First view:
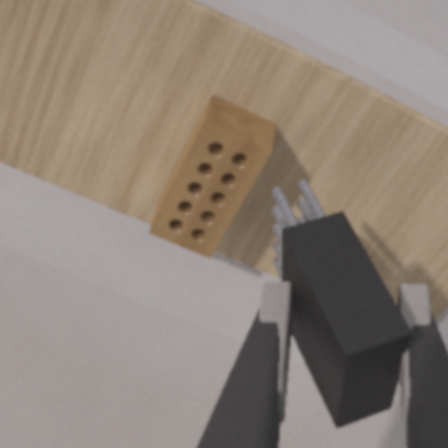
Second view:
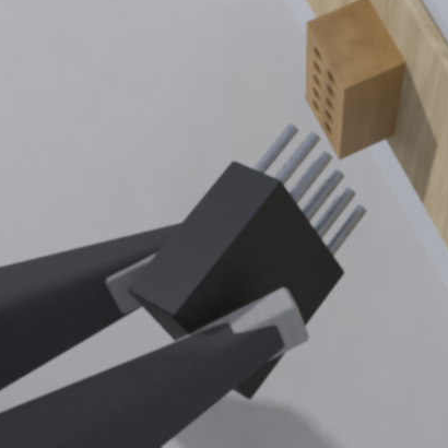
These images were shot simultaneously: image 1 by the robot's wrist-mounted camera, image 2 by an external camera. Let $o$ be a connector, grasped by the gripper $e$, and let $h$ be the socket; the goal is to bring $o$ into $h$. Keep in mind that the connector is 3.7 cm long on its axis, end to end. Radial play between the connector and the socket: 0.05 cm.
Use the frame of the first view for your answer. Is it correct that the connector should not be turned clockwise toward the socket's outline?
No
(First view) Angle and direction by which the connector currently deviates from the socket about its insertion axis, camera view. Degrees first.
29° counterclockwise
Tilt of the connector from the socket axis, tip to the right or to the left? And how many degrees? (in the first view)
left, 26 degrees
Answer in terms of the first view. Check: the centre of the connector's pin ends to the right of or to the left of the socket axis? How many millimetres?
right, 16.7 mm
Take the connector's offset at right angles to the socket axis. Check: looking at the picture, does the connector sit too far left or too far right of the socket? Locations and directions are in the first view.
Too far right
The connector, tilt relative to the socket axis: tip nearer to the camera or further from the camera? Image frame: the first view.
nearer
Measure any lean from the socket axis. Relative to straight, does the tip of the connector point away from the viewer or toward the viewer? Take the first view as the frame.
toward
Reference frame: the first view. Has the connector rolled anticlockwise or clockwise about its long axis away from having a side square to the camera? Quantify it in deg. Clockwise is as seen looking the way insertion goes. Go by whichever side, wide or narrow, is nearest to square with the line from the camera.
clockwise, 17 degrees
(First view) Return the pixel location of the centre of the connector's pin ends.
[288, 223]
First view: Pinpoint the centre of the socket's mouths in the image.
[206, 194]
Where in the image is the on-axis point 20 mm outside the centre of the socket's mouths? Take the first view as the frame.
[192, 257]
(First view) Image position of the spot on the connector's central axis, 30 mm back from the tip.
[353, 349]
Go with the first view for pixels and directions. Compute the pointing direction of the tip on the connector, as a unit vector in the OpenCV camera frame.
[-0.42, -0.77, 0.48]
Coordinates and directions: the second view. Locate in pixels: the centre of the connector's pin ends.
[328, 168]
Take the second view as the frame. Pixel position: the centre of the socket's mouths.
[323, 94]
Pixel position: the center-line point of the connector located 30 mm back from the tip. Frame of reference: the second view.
[219, 309]
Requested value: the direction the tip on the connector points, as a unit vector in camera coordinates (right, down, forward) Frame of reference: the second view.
[0.57, -0.74, 0.36]
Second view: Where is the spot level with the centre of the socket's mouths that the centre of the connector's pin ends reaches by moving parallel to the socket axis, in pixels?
[365, 152]
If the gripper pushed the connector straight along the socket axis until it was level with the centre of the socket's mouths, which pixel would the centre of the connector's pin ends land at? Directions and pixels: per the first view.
[290, 203]
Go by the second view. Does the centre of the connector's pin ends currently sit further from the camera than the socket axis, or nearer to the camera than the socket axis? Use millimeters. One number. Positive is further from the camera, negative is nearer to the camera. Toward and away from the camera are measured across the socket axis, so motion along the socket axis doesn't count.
-11.5
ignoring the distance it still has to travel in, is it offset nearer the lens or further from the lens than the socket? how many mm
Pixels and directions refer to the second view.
nearer the lens, 11.5 mm
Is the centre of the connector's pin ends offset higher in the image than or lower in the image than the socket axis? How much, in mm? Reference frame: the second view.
lower, 12.2 mm
